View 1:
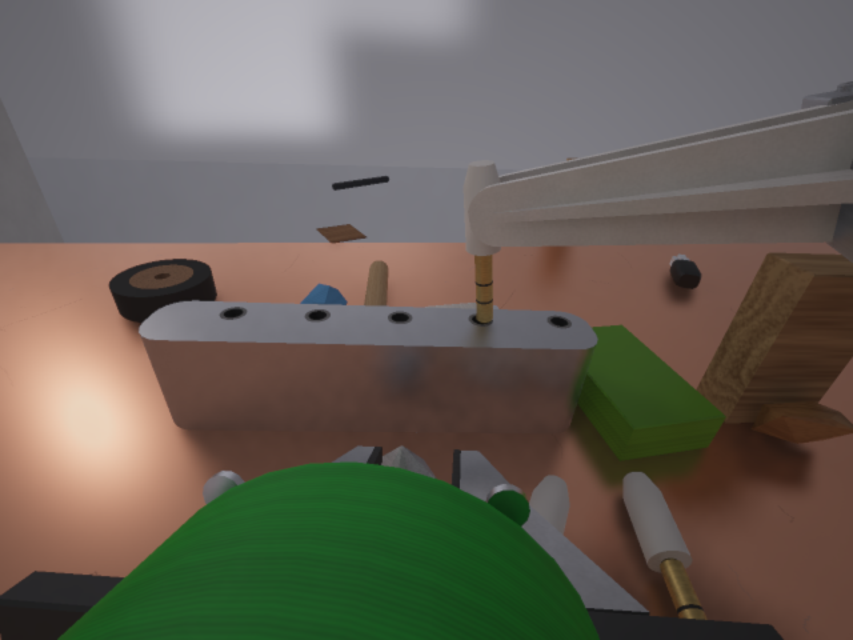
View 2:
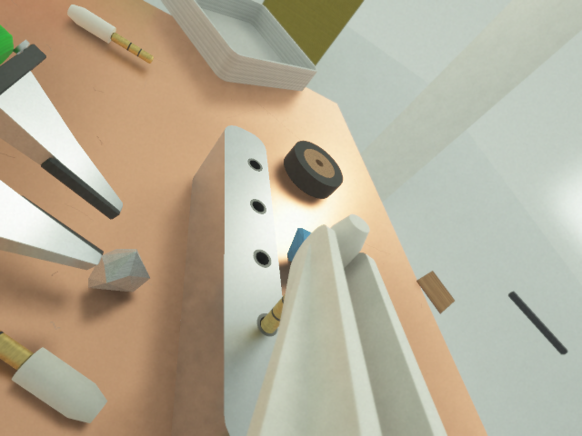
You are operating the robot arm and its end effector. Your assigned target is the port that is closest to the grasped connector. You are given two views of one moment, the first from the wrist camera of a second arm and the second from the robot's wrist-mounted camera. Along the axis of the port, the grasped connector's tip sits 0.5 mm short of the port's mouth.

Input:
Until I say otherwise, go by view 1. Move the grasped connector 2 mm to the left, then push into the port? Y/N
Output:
No. Swing the grasped connector's tail end 8 deg to the right and 3 deg further from the camera, pivoting on its leading end. Then make that move, and slide it straight in.
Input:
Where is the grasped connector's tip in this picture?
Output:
[484, 319]
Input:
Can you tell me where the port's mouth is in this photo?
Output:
[480, 319]
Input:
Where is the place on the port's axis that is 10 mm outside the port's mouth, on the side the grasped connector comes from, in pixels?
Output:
[483, 297]
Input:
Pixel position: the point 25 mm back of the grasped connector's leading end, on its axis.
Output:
[483, 261]
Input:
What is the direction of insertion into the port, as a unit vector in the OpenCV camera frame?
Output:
[-0.05, 0.85, 0.52]
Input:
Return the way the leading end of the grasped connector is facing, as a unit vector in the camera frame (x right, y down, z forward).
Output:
[0.09, 0.83, 0.55]
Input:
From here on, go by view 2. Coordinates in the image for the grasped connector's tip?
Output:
[266, 327]
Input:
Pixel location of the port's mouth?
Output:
[267, 324]
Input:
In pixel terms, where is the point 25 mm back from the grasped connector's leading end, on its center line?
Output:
[301, 288]
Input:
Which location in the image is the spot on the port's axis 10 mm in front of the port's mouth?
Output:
[281, 313]
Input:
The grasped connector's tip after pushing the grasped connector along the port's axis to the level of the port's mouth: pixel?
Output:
[266, 328]
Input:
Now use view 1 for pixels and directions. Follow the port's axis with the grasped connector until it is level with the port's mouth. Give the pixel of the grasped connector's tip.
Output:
[484, 321]
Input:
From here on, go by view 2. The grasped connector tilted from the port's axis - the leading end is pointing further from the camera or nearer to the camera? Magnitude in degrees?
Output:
Nearer, 4 deg
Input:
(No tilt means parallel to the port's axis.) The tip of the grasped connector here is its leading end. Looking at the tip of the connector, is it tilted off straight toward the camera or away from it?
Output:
Toward
